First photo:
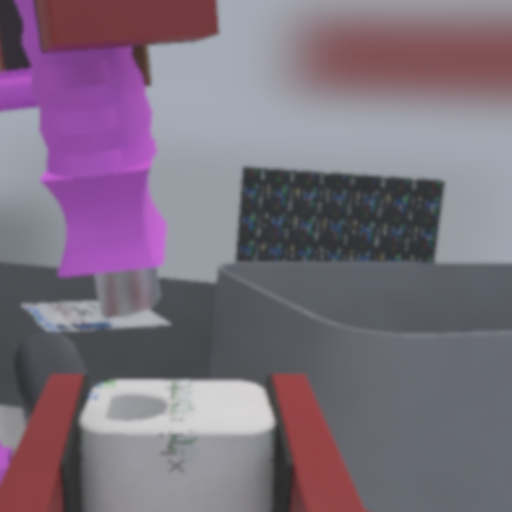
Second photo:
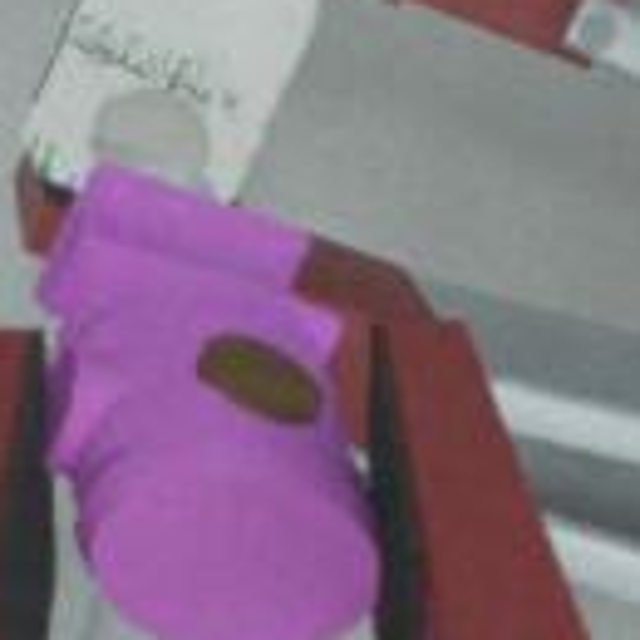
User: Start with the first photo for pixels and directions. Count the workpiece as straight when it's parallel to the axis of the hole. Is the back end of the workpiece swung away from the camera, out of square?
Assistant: No

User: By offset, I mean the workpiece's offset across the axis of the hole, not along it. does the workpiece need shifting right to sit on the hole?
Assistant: yes

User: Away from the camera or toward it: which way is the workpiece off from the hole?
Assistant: toward

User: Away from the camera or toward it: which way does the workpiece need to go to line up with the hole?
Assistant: away

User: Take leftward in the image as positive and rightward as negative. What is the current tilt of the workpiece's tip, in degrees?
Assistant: -7°

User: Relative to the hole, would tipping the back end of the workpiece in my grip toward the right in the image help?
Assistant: Yes
